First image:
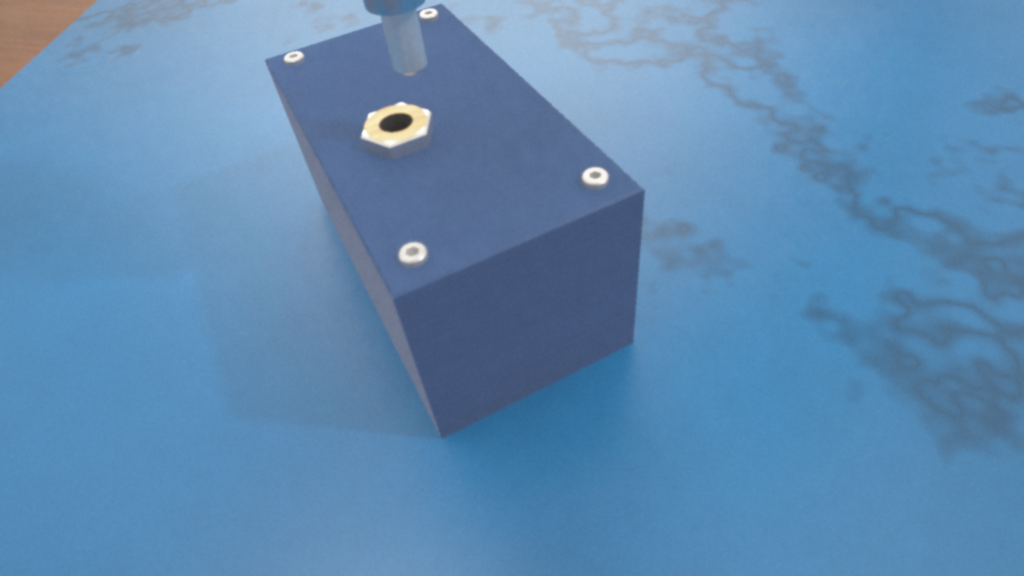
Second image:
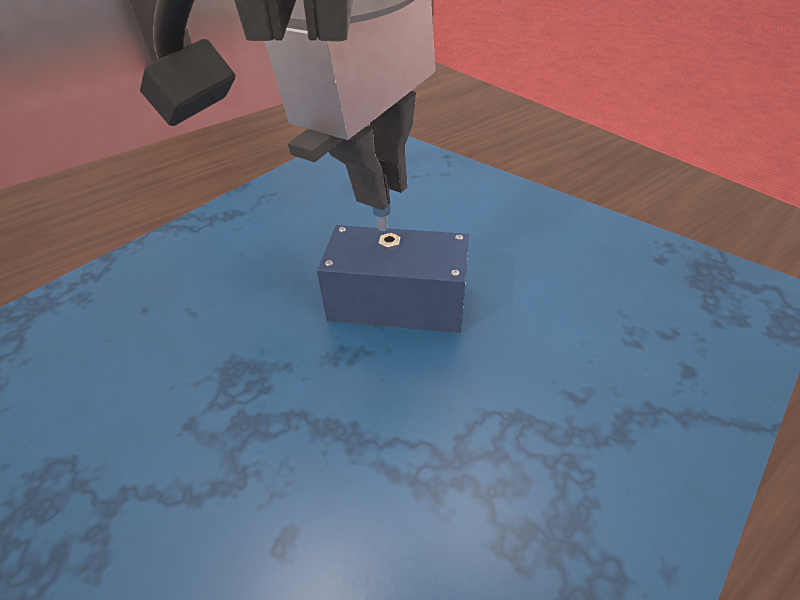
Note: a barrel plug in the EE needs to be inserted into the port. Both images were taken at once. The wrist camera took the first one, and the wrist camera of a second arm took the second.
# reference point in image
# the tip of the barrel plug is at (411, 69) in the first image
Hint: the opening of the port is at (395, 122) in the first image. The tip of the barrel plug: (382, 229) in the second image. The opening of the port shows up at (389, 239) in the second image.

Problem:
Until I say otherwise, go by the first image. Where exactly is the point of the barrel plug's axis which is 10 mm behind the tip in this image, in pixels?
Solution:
(397, 7)

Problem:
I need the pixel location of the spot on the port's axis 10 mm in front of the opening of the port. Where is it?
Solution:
(381, 69)

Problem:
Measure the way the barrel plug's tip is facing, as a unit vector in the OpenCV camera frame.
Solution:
[0.09, 0.66, 0.74]

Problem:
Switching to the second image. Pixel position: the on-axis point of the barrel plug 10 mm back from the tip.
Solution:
(381, 213)

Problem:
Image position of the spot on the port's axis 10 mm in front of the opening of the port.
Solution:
(388, 224)

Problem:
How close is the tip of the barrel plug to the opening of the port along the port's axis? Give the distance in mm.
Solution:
10 mm

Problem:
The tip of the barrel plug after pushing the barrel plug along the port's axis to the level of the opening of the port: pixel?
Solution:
(383, 243)

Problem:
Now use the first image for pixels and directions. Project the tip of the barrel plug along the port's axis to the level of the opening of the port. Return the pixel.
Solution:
(423, 121)

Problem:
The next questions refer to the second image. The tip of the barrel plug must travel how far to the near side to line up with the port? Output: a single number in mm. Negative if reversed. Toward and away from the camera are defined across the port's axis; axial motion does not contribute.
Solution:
-4

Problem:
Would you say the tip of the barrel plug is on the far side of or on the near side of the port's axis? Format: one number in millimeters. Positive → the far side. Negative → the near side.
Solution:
-4

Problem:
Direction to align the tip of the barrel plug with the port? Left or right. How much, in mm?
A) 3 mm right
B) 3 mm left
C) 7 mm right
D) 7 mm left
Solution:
A

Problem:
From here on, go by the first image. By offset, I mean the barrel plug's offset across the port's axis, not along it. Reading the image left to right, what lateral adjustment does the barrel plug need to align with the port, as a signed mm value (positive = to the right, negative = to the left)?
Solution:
-5 mm

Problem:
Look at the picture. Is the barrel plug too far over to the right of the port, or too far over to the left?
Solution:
right

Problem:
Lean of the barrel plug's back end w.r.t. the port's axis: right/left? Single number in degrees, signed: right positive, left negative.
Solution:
0
